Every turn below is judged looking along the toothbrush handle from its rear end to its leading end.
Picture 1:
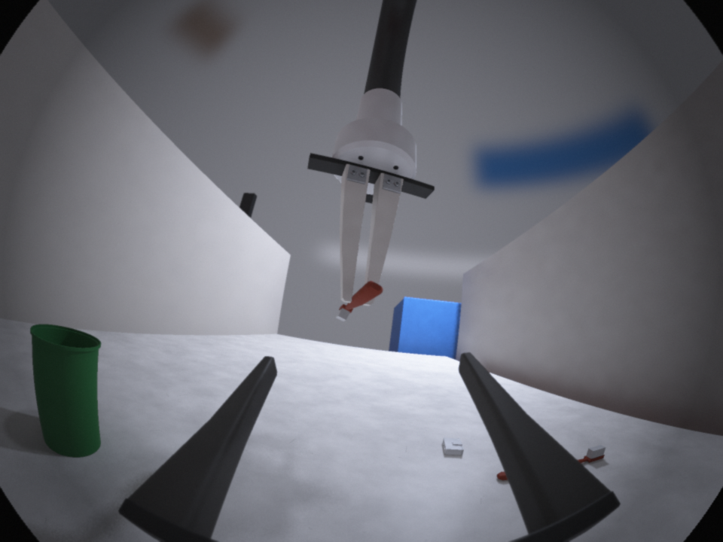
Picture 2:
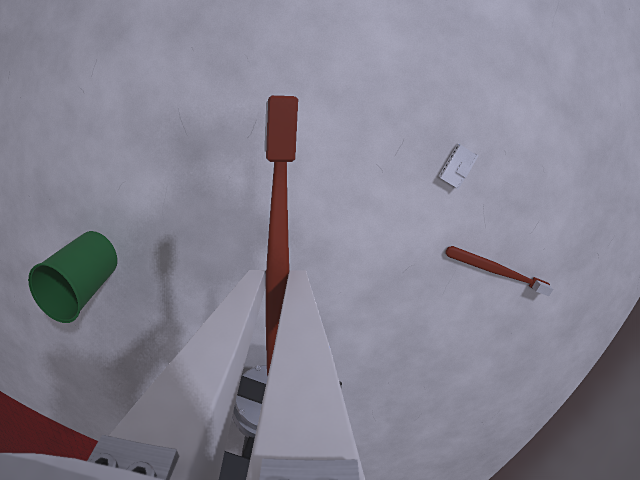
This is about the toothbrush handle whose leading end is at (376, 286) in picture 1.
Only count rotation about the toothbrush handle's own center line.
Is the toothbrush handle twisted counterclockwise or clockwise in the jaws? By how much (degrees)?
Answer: 19.3° counterclockwise
